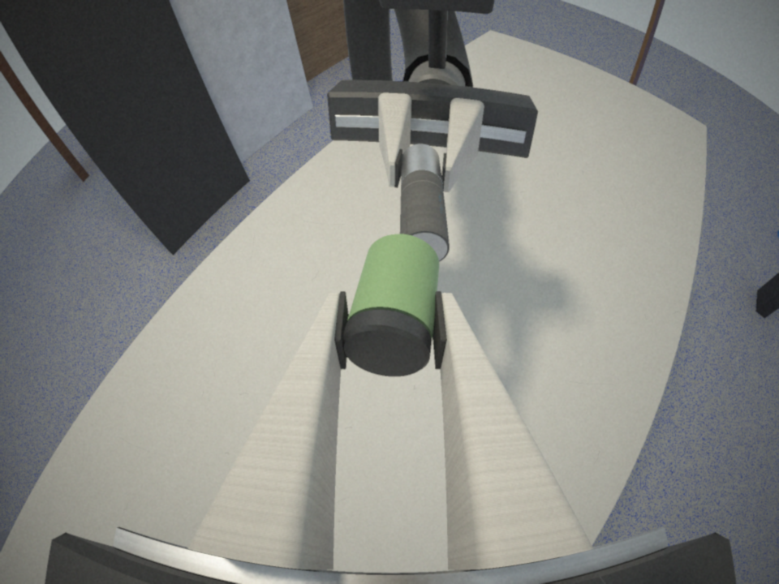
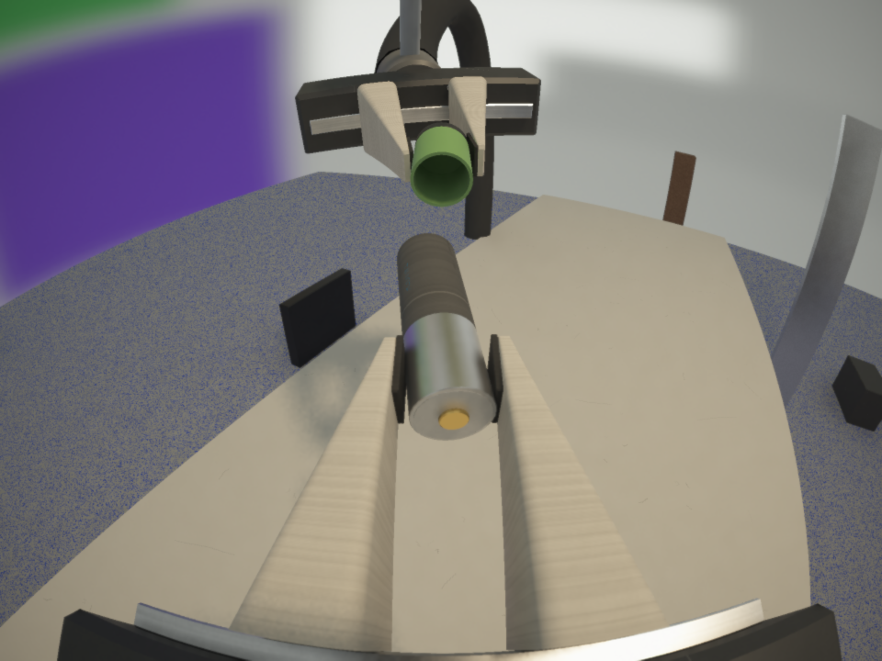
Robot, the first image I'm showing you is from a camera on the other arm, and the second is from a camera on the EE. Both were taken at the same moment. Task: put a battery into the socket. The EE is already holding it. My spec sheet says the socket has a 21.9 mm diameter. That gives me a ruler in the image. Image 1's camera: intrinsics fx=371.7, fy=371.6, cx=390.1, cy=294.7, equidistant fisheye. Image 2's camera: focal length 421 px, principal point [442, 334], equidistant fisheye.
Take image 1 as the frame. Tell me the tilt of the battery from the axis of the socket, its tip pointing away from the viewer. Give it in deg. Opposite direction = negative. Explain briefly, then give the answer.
Tip at [424, 249]
50 mm back along its center line: [421, 180]
If it were straight, that would be at [432, 187]
The difference has a component of 6.3 px toward the viewer
At about 1.64 px/mm, that's 6.3 / 1.64 = 3.8 mm
Its rear end leans asin(3.8 / 50) = 4° that way, so its tip points away from the viewer
Final answer: +4

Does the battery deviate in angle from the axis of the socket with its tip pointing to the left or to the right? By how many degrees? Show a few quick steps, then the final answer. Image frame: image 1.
Tip at [424, 249]
50 mm back along its center line: [421, 180]
If it were straight, that would be at [432, 187]
The difference has a component of 12.4 px to the left
At about 1.94 px/mm, that's 12.4 / 1.94 = 6.4 mm
Its rear end leans asin(6.4 / 50) = 7° that way, so its tip points to the right
Final answer: 7 degrees right

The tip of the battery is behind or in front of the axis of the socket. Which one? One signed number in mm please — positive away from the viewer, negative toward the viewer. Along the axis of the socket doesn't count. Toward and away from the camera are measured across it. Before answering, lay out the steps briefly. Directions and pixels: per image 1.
Image 1: tip at [424, 249], socket at [402, 262]
Image 2: tip at [425, 258], socket at [441, 180]
Let g be the gap along the axis, d the offset away from image 1's camera, and s the offset to the right in image 1
s ≈ 7.2 mm
In image 1 it looks 7.3 mm out along the axis: 0.69 g - 0.73 d + 0.03 s = 7.3
In image 2 it looks 27.9 mm out along the axis: 0.44 g + 0.89 d + 0.08 s = 27.9
Solving: g = 28.1 mm, d = 16.8 mm
Final answer: +16.8

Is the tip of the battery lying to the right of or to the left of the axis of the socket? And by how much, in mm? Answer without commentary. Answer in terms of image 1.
7.2 mm right
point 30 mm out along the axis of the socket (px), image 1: [412, 211]
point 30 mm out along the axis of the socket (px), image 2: [441, 220]
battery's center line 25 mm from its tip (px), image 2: [433, 300]
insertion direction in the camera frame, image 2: [0.00, -0.74, 0.68]
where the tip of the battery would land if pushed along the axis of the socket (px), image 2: [427, 217]
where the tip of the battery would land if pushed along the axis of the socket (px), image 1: [417, 299]
